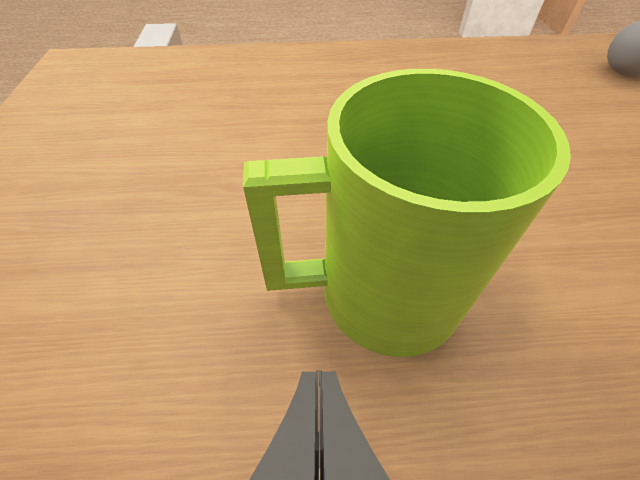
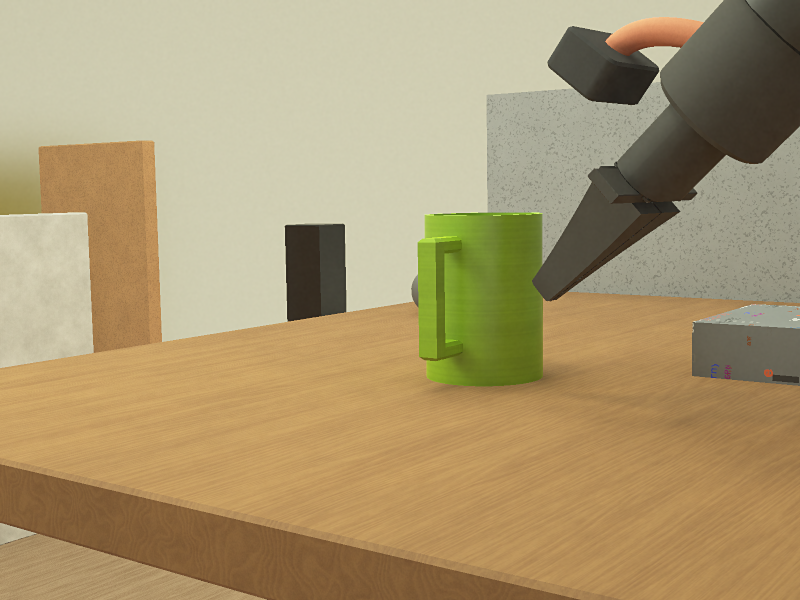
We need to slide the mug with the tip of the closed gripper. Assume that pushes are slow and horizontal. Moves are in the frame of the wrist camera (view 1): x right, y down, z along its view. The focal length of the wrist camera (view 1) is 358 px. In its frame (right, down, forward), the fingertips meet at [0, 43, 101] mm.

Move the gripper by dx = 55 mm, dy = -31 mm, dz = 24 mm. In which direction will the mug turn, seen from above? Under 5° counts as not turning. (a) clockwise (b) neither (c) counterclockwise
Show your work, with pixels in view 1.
The push goes from [318, 393] to [476, 275].
In view 1, it goes mostly right.
The center of mass is at [393, 239]. Projected to the push's height, it's at [399, 216].
The push's line passes below the center of mass.
Pushing right, below the center of mass, turns it counterclockwise.
Answer: c

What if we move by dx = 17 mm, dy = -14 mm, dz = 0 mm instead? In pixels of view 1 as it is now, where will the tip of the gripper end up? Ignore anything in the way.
[378, 343]

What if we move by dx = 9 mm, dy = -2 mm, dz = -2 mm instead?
[352, 389]

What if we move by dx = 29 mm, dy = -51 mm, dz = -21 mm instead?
[447, 204]
